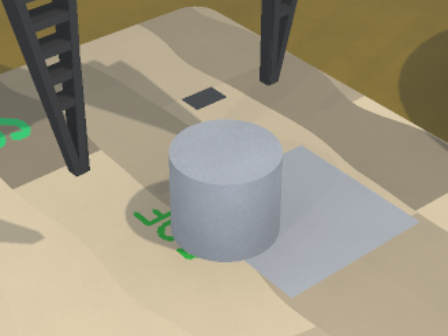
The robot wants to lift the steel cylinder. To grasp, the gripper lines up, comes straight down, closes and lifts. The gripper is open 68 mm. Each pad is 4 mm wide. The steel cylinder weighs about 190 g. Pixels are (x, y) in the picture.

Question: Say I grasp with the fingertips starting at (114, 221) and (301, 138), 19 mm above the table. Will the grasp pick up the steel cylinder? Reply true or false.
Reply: true
